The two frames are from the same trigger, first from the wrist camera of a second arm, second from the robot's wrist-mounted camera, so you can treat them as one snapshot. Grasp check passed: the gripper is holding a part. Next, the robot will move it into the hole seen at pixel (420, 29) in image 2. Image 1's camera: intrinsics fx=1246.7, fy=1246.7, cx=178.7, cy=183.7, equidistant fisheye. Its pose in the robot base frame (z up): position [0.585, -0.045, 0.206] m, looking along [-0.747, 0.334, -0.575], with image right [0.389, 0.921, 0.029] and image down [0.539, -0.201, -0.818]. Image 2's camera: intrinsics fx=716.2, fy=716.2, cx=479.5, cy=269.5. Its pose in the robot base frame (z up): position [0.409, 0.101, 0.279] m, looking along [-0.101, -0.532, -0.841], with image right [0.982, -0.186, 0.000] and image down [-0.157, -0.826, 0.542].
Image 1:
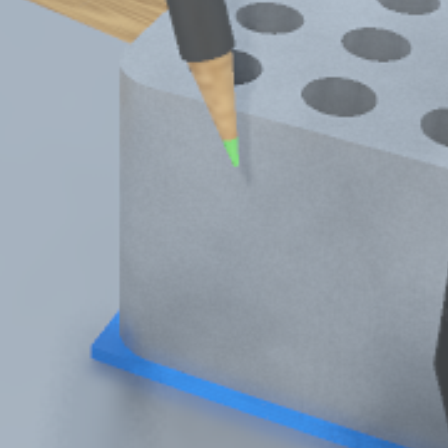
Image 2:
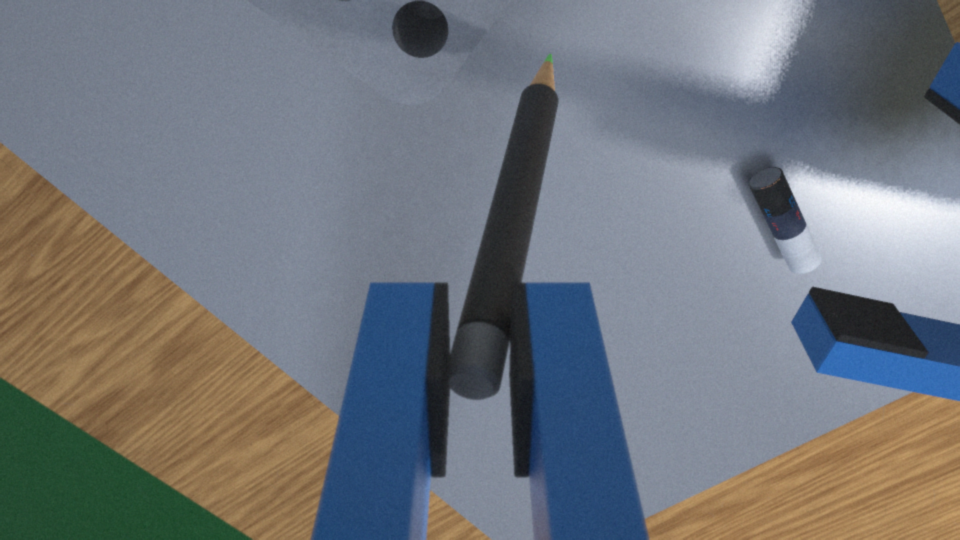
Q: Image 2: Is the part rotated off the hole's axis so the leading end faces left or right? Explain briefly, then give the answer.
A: Leading end at [550, 55]
50 mm back along its center line: [524, 164]
If it were straight, that would be at [568, 121]
The difference has a component of 43.0 px left
At about 4.44 px/mm, that's 43.0 / 4.44 = 9.7 mm
Its rear end leans asin(9.7 / 50) = 11° that way, so its leading end points right
=> right
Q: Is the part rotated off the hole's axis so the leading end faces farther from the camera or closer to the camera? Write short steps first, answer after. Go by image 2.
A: If it were straight, the part would be seen about 17° from end-on
It's seen about 30° from end-on
Its rear end leans 30 - 17 = 13° farther from the camera, so its leading end points closer to the camera
=> closer
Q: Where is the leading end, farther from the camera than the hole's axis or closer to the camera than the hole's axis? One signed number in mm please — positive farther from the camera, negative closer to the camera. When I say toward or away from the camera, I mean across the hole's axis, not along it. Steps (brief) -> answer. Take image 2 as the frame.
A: Image 2: leading end at [550, 55], hole at [420, 29]
Image 1: leading end at [236, 164], hole at [225, 66]
Let g be the gap along the axis, d the offset away from image 2's camera, and s the offset to the right in image 2
s ≈ 35.7 mm
In image 2 it looks -4.2 mm out along the axis: 0.26 g + 0.91 d - 0.32 s = -4.2
In image 1 it looks -17.7 mm out along the axis: 0.87 g - 0.15 d - 0.47 s = -17.7
Solving: g = 0.3 mm, d = 7.9 mm
=> 7.9
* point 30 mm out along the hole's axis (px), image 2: [411, 62]
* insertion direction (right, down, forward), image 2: [0.00, -0.54, 0.84]
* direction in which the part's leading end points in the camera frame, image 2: [0.19, -0.71, 0.68]
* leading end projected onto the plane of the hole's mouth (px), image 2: [550, 55]
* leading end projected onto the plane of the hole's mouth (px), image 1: [236, 166]
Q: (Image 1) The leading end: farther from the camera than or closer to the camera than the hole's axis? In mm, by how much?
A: 36.4 mm closer
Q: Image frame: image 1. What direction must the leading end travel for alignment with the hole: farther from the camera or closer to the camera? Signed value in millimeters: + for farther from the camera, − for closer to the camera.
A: 36.4
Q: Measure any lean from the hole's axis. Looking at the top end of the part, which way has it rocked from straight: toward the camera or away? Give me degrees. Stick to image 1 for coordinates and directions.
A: Away from the camera, 7°
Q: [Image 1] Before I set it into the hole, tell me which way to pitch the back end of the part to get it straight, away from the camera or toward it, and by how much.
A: Toward the camera by 7°
